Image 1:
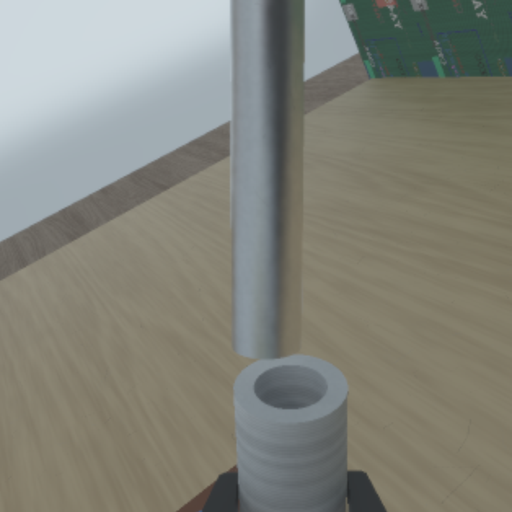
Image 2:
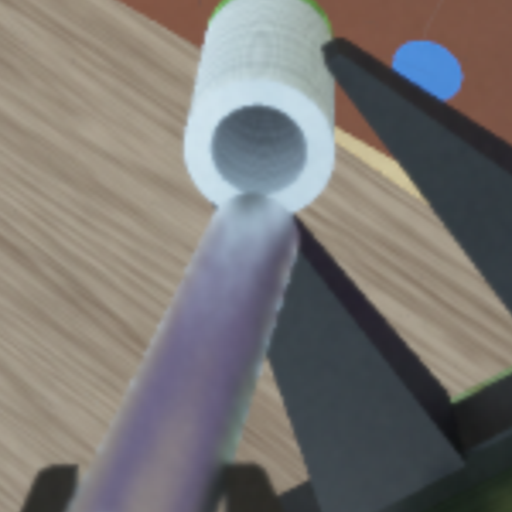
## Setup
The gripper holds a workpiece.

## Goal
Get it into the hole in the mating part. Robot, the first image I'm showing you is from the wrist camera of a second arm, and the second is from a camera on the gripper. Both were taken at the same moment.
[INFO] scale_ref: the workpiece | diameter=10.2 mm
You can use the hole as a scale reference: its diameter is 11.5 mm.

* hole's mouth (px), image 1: [290, 386]
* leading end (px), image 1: [266, 345]
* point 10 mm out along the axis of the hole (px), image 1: [289, 330]
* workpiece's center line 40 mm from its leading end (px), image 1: [267, 68]
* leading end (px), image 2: [253, 236]
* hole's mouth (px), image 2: [258, 150]
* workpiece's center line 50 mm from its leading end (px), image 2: [176, 431]
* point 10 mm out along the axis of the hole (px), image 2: [254, 188]
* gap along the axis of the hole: 10 mm
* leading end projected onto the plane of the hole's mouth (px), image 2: [257, 194]
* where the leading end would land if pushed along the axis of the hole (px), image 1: [268, 405]
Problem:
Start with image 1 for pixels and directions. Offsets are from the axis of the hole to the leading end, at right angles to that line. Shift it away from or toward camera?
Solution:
Away
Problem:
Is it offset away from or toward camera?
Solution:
Toward
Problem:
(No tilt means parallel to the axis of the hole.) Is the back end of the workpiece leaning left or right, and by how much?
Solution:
Right, 2°
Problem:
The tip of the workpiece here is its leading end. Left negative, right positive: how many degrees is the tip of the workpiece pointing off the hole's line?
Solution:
-2°
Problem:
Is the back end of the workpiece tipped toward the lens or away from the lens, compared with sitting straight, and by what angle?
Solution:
Away from the lens, 11°
